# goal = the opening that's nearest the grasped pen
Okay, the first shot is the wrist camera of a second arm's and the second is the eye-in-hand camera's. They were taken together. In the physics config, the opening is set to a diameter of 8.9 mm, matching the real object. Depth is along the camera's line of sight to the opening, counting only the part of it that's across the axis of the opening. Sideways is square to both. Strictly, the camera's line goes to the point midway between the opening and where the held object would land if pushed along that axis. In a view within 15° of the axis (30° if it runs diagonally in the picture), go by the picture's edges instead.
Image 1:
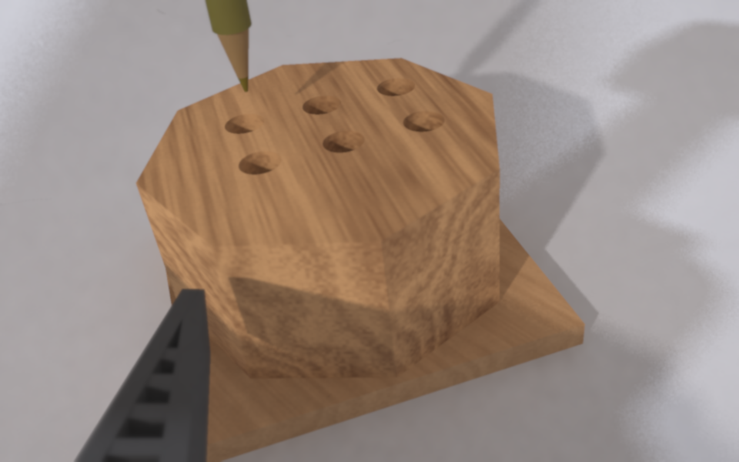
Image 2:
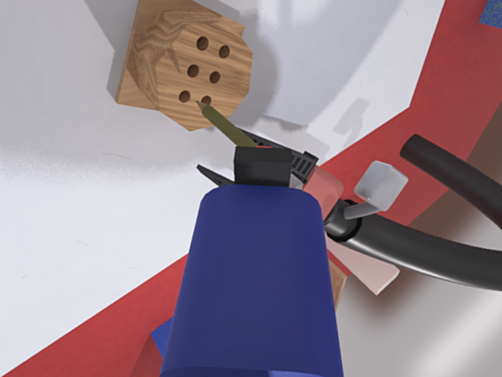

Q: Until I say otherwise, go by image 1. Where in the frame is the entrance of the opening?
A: (244, 123)
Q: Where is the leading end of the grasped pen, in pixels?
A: (246, 91)
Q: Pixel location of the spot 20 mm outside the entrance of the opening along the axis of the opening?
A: (225, 39)
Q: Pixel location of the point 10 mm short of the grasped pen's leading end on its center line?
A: (236, 47)
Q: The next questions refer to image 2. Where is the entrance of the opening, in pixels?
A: (184, 96)
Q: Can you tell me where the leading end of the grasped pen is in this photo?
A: (196, 101)
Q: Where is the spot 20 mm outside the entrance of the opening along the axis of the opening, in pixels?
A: (199, 109)
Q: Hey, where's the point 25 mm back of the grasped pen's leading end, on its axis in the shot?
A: (215, 118)
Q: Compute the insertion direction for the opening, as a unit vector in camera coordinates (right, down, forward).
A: [-0.59, -0.57, 0.57]
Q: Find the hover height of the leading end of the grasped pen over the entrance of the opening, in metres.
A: 0.0092
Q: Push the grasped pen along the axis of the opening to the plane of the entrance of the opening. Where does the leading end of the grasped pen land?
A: (189, 95)
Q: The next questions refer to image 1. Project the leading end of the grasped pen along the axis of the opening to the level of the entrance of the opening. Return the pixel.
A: (254, 128)
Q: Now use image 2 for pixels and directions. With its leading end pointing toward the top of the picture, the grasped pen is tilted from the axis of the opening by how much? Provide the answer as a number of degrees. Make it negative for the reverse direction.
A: 0
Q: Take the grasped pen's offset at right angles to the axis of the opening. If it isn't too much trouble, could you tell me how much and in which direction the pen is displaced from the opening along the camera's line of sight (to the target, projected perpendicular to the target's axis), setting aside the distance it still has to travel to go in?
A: 2.4 mm away from the camera
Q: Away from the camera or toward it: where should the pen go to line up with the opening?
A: Toward it
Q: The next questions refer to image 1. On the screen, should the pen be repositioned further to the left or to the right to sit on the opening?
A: It should be repositioned further to the left.
